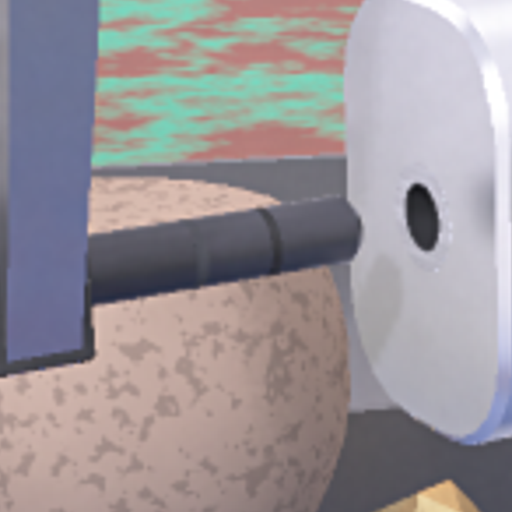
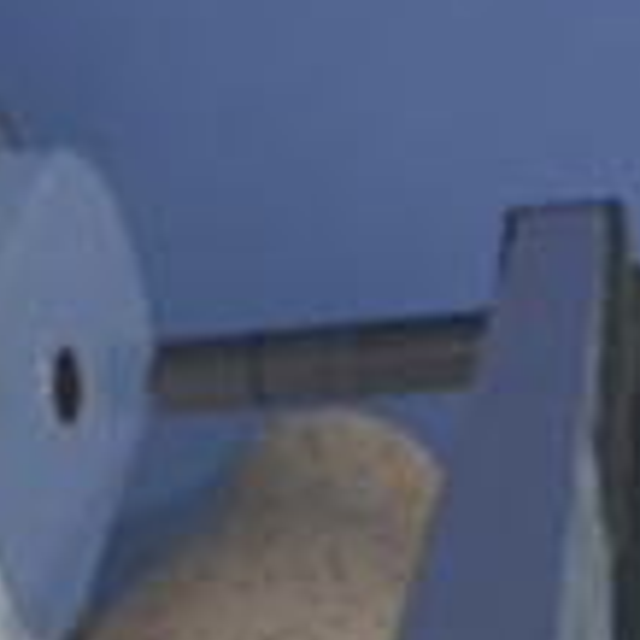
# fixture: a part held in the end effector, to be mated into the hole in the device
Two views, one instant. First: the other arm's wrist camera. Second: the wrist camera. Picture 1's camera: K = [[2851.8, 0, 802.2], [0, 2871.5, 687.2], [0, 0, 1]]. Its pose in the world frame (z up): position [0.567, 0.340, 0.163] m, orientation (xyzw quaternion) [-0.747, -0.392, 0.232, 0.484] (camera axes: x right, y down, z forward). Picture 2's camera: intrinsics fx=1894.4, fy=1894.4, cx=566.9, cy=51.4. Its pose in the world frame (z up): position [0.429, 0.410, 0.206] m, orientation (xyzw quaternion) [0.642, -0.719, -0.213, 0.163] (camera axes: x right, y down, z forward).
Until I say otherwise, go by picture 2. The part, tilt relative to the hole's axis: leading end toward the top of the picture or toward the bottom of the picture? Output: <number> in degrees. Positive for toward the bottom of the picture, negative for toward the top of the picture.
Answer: 0
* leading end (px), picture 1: [351, 227]
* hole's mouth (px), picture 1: [422, 217]
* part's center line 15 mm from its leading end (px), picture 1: [207, 251]
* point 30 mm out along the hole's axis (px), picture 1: [133, 264]
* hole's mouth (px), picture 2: [66, 385]
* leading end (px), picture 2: [154, 379]
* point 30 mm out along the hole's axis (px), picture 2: [418, 354]
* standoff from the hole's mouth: 7.6 mm
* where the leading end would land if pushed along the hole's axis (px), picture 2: [66, 387]
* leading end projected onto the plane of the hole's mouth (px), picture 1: [422, 215]

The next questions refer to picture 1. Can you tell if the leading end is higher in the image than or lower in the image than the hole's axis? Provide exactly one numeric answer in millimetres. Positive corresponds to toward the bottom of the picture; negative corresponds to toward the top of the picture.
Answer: -0.1
